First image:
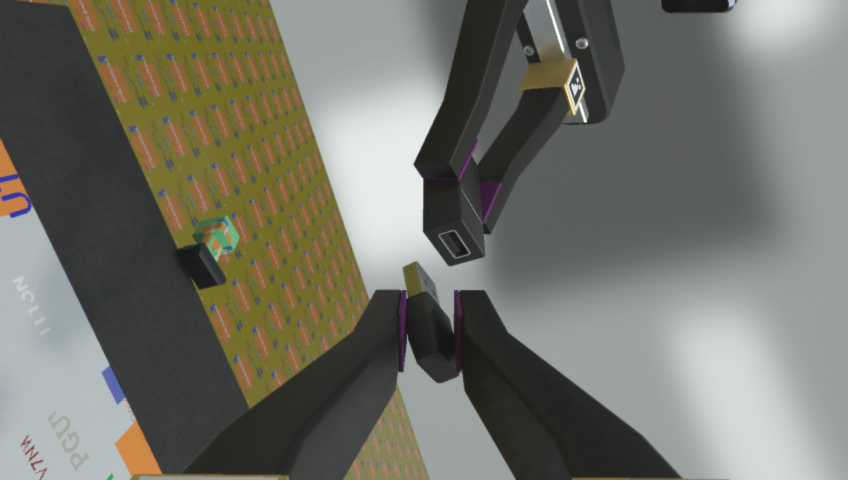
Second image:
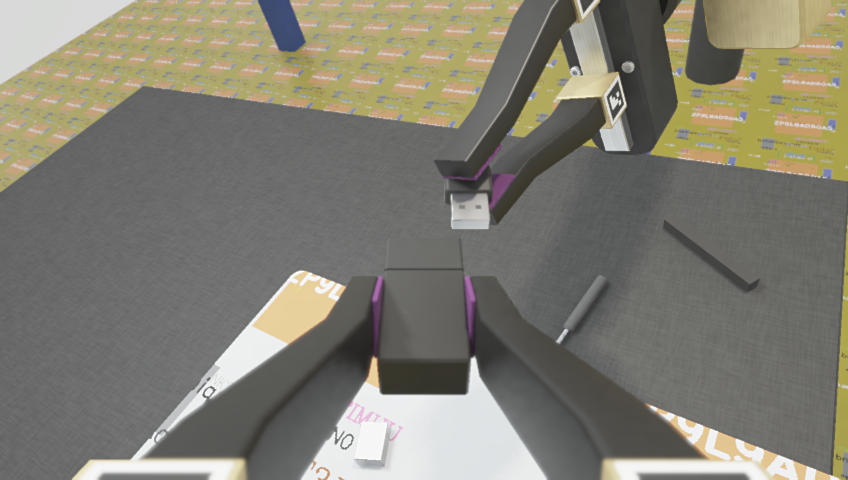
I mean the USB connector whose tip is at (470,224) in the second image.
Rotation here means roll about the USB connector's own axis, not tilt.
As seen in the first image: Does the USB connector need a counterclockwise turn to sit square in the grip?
No

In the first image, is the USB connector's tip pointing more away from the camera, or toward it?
Away
